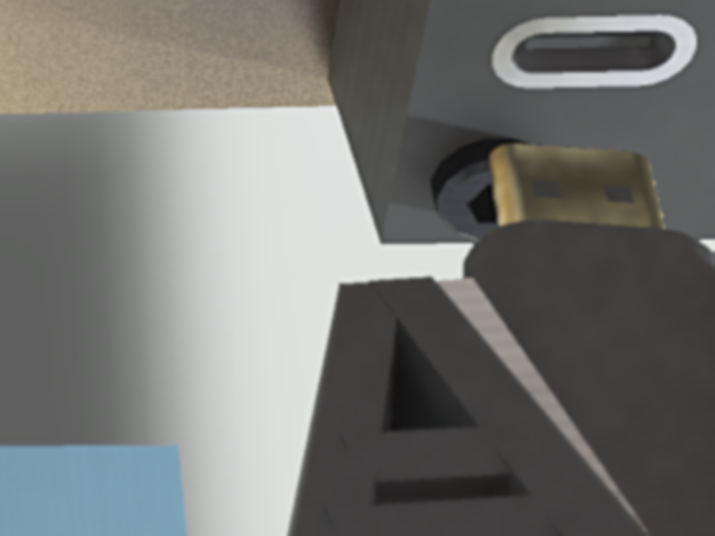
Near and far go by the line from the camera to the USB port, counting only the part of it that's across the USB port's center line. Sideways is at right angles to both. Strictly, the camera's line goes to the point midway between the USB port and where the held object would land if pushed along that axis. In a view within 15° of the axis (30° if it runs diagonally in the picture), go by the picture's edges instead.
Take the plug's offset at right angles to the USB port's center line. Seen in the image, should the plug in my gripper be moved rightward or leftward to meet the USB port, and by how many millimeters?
Rightward, 3.6 mm

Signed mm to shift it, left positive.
-3.6 mm

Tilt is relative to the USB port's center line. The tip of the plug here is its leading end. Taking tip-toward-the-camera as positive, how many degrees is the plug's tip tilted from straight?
2.3 degrees

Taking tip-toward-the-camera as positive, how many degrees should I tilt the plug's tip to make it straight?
-2.3 degrees

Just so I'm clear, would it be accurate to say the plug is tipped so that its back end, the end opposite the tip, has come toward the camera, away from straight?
No

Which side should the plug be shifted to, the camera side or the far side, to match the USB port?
The camera side, 3.1 mm.

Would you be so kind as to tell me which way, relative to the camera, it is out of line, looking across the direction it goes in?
Away from the camera

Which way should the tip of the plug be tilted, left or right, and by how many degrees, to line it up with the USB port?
Left, 9.9 degrees

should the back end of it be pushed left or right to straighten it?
right
